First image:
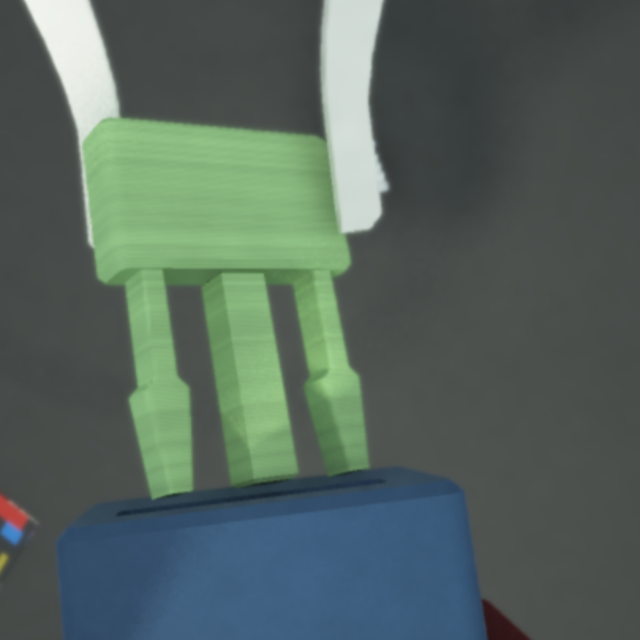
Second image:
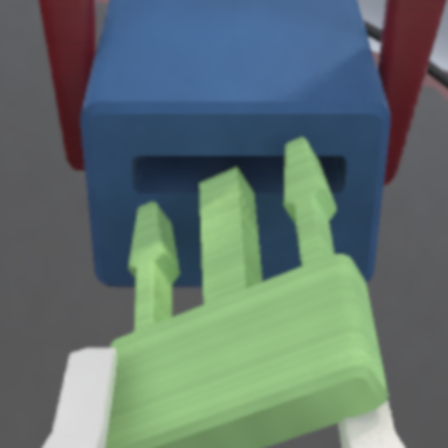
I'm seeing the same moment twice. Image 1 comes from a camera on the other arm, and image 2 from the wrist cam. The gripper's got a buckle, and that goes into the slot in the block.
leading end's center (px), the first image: (265, 483)
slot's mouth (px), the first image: (251, 496)
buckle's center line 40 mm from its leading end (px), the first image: (218, 192)
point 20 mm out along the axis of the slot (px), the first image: (233, 337)
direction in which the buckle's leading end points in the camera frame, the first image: [0.16, 0.94, -0.31]
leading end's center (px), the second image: (226, 186)
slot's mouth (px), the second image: (239, 174)
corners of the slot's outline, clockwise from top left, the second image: (131, 155), (347, 155), (344, 193), (133, 193)
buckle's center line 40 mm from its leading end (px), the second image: (239, 383)
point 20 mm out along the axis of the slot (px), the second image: (240, 246)
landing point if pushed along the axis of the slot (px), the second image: (226, 182)
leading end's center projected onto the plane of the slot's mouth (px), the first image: (266, 494)
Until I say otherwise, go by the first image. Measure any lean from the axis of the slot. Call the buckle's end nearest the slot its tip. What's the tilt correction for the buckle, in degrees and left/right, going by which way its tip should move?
3° left
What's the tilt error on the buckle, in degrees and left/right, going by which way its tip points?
3° right
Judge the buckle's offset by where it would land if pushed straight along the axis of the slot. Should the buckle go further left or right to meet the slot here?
left
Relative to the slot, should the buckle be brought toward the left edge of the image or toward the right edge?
It should be brought toward the left edge.
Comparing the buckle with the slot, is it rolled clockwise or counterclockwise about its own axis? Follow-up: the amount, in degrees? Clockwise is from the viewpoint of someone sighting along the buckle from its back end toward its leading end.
counterclockwise, 27 degrees
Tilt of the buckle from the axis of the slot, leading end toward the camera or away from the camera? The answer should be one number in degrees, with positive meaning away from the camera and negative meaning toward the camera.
-8
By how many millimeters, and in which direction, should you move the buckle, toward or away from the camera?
1.4 mm toward the camera
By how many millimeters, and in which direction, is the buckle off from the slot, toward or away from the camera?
1.4 mm away from the camera
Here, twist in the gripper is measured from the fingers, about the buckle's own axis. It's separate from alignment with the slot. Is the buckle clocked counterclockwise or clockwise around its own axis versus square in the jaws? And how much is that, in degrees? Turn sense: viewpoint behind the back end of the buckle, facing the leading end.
counterclockwise, 27 degrees
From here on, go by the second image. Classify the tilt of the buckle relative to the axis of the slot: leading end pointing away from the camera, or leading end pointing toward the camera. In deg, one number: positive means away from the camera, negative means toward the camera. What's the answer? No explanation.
-8
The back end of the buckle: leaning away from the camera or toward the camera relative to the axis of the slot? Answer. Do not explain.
away
